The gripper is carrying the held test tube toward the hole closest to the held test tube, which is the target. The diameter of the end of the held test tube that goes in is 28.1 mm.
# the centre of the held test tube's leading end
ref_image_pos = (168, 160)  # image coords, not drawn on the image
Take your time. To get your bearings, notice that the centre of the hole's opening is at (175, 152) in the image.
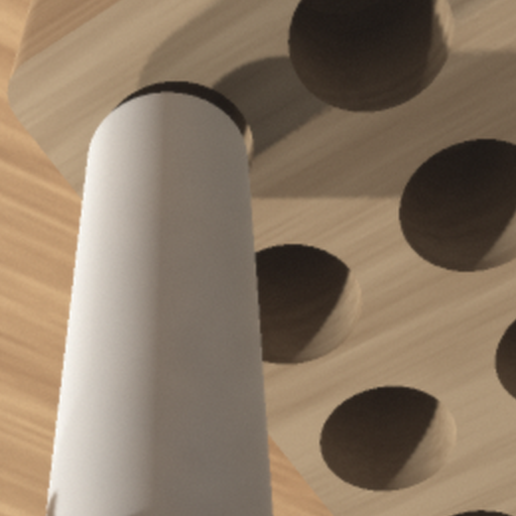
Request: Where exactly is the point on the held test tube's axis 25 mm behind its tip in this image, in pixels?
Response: (166, 241)
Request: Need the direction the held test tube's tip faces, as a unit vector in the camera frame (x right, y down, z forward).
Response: [0.03, -0.60, 0.80]
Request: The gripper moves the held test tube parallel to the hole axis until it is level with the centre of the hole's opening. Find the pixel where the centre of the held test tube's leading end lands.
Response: (168, 134)
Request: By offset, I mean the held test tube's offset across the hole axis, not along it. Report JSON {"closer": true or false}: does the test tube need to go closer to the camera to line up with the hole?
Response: {"closer": false}
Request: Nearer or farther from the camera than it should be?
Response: nearer
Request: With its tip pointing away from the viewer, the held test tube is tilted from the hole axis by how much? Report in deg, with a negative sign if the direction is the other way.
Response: -3.8
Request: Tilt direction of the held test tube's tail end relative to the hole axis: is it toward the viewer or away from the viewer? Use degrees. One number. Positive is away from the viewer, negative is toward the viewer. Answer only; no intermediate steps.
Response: 3.8
